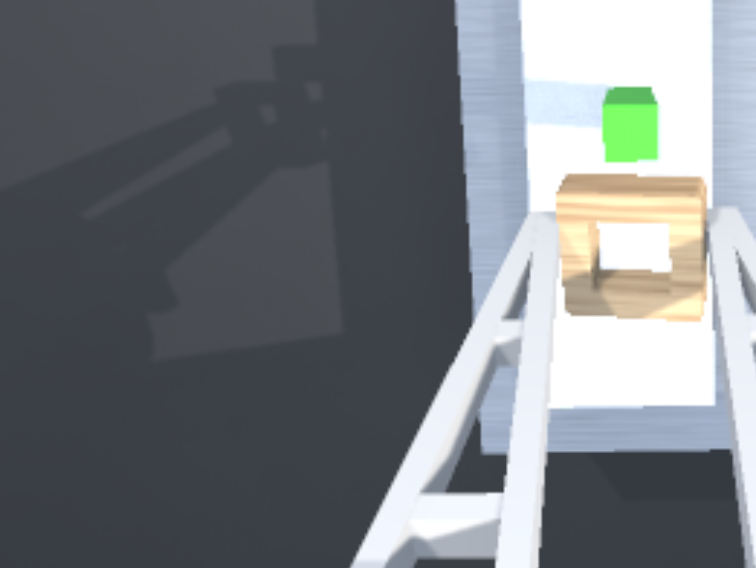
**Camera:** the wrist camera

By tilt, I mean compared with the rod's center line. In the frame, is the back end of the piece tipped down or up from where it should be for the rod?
down
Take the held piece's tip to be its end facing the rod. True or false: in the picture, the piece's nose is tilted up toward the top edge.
True
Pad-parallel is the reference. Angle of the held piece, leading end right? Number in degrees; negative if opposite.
+10
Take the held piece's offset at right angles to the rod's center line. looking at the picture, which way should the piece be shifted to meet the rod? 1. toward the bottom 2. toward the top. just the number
2
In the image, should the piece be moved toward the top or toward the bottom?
Top
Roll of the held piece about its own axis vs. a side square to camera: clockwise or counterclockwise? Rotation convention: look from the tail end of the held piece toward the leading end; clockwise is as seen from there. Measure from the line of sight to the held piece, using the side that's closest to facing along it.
counterclockwise
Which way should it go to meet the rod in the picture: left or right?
Left
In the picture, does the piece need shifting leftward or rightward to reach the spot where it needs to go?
It needs shifting leftward.
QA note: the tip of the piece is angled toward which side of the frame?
Right
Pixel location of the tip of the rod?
(630, 133)
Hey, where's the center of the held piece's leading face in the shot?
(637, 236)
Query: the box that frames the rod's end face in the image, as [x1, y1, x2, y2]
[602, 104, 659, 162]
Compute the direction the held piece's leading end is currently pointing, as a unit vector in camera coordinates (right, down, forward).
[0.20, -0.49, 0.85]
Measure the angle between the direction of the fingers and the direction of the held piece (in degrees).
12°
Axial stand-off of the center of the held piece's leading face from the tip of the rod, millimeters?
Can't tell exactly from nearly end-on: roughly 0 to 15 mm. A side view would settle it.
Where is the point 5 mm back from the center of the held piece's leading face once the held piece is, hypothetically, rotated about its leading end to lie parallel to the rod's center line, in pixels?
(637, 243)
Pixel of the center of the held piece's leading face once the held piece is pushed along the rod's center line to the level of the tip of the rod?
(636, 229)
